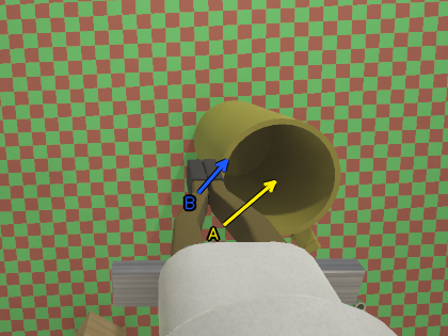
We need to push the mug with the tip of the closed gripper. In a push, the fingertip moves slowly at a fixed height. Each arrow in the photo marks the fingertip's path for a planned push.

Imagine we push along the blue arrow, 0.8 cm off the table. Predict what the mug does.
It slides along with almost no turn.
